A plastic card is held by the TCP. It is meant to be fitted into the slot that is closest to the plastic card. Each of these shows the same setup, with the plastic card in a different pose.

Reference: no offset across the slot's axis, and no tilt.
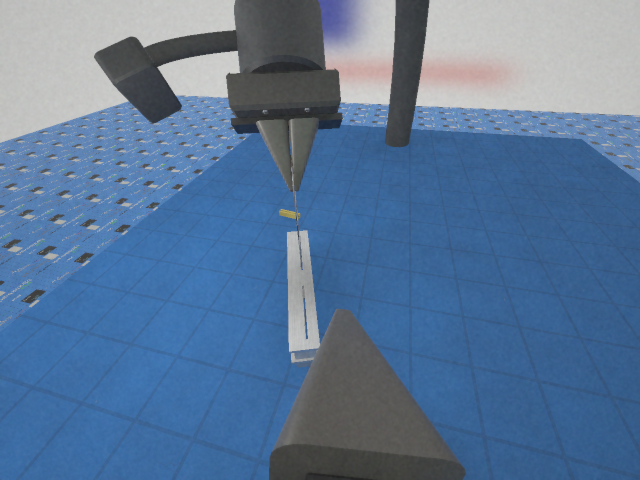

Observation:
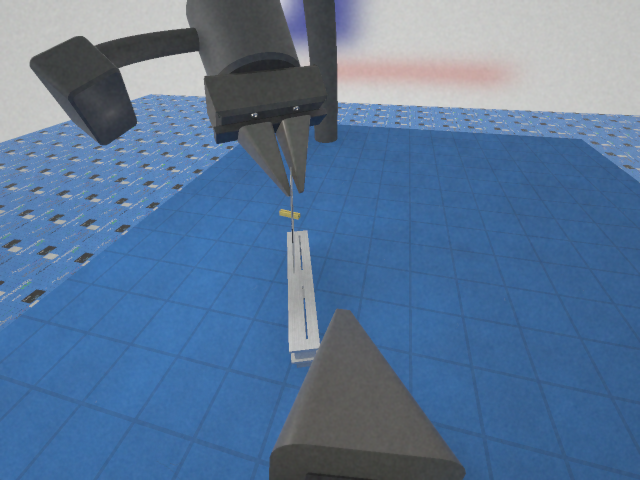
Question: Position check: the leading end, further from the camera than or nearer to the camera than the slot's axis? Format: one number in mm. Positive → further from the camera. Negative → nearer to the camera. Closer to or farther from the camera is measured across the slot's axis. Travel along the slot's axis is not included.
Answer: -18
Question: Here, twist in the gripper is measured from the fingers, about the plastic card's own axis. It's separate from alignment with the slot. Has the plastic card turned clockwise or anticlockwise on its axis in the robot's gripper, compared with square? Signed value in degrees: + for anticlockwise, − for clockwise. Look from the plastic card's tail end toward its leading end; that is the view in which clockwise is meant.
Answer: -23
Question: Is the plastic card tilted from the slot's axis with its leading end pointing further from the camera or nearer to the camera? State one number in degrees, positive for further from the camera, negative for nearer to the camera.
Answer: -6
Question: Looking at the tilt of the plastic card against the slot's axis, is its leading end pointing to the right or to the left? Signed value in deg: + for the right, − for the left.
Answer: -4
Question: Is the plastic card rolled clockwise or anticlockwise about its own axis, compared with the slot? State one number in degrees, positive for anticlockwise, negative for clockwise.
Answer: -1
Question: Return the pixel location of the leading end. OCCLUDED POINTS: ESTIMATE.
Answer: (294, 255)

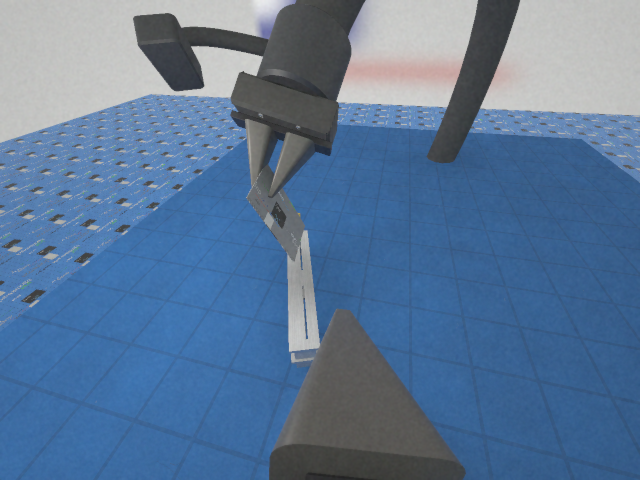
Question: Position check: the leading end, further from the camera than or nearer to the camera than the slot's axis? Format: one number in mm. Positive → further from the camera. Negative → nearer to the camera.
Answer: 6
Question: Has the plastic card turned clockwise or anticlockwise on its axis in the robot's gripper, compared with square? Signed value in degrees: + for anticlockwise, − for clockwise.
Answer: 7
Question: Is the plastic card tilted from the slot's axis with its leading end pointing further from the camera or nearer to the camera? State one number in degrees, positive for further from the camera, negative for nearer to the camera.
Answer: 0
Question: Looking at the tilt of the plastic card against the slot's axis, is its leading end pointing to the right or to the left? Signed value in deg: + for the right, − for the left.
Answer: 21
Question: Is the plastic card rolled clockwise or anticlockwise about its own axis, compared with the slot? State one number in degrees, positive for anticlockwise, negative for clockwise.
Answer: -17
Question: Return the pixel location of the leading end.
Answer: (299, 243)

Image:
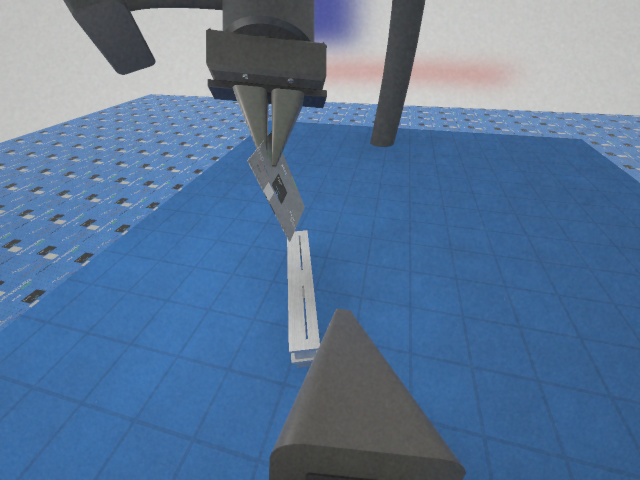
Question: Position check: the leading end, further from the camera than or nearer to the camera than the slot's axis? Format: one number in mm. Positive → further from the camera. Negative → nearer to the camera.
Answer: 6
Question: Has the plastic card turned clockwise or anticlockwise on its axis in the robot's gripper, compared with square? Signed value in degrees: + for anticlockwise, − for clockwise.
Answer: -20
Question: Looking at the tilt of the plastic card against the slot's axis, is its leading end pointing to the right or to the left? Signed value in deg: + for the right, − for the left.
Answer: 15
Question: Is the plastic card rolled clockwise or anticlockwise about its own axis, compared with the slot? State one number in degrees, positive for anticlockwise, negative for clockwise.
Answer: -20
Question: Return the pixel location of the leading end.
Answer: (297, 223)

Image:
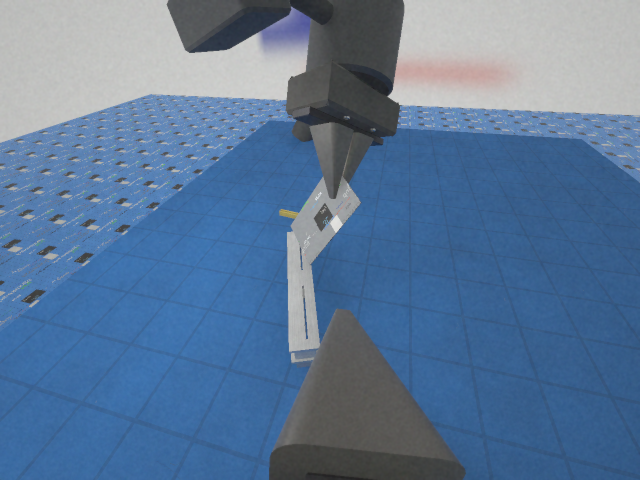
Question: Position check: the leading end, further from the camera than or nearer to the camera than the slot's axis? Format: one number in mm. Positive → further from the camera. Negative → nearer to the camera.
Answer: -4
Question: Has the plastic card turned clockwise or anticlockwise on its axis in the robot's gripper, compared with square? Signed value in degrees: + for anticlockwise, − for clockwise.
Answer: -4
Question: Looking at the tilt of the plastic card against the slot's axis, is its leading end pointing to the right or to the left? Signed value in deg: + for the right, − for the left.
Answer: -32
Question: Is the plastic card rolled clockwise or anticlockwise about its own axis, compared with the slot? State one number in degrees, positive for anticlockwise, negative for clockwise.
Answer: 22
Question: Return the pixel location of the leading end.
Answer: (299, 244)

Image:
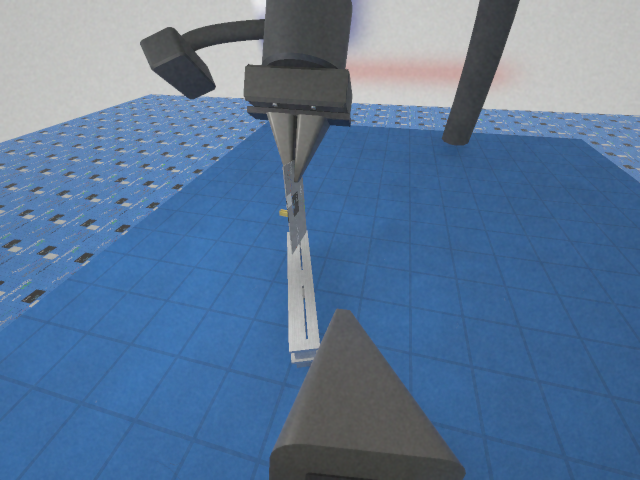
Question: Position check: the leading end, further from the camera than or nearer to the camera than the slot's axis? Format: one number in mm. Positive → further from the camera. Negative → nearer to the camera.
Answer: 6
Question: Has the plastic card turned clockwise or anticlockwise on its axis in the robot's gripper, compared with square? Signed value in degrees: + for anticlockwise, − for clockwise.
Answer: -1
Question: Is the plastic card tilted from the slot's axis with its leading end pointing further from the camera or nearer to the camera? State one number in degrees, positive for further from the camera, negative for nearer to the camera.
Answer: -14
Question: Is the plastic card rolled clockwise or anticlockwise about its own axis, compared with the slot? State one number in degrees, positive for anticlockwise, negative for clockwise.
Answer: -18
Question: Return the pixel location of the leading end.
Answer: (299, 242)

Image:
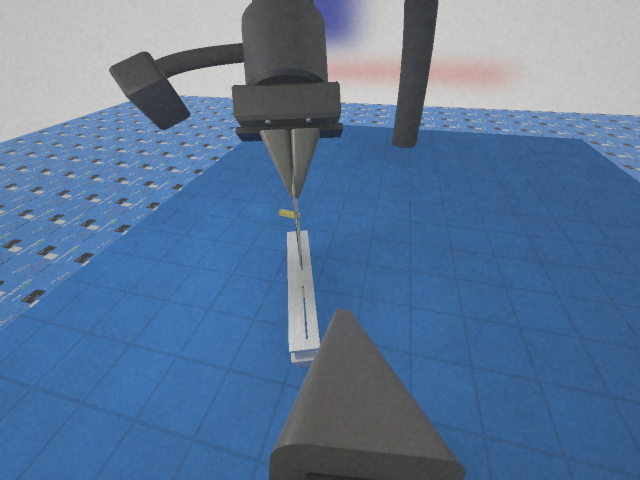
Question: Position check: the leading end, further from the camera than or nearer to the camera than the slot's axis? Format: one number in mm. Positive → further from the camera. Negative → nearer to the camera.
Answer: 4
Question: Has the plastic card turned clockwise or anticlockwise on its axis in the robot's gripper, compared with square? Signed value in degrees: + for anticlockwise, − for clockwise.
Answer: 0
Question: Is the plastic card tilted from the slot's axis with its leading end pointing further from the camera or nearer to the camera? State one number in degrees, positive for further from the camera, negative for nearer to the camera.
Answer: 0
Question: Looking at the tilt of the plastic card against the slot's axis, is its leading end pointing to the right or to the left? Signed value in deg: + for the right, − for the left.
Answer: 0
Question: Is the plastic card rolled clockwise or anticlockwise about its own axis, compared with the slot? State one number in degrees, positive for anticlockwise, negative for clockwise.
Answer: -2
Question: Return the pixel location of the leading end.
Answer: (300, 249)

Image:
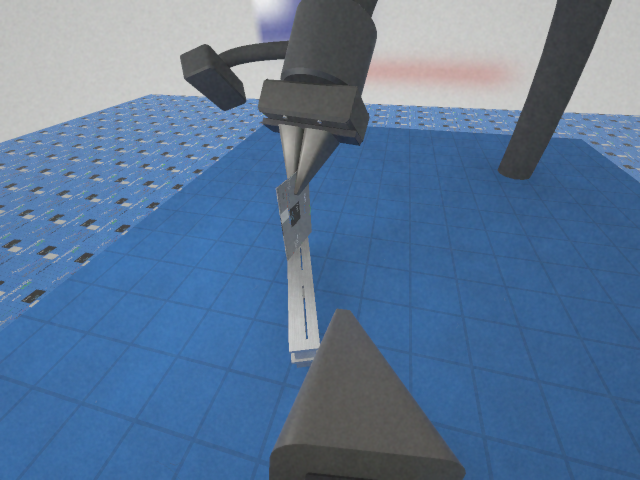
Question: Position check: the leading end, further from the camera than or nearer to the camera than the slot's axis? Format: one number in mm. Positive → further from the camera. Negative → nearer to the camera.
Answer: 10
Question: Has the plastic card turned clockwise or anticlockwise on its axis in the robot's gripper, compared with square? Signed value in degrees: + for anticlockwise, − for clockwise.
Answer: 0
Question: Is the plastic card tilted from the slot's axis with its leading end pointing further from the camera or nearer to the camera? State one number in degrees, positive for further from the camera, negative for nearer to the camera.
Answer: 0
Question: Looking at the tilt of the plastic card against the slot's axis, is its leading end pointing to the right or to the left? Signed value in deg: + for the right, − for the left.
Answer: 0
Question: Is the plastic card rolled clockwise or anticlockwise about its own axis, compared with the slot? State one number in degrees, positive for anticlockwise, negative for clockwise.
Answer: -33
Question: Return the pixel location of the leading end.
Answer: (300, 245)
